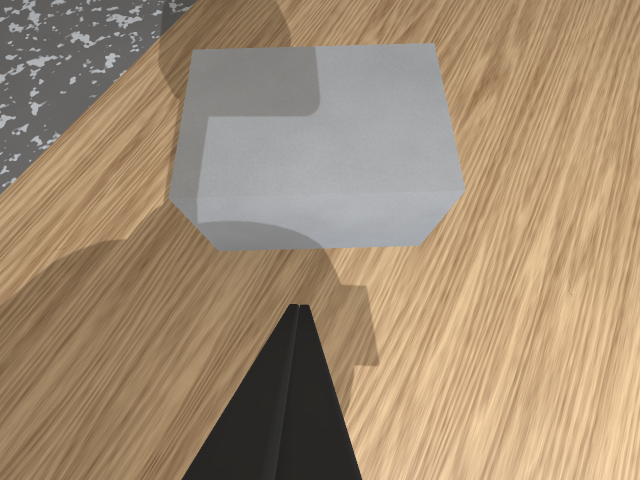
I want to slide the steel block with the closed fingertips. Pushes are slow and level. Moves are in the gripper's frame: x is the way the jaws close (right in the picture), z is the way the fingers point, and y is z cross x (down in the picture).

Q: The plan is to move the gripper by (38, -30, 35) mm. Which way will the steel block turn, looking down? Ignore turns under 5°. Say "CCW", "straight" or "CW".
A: CCW
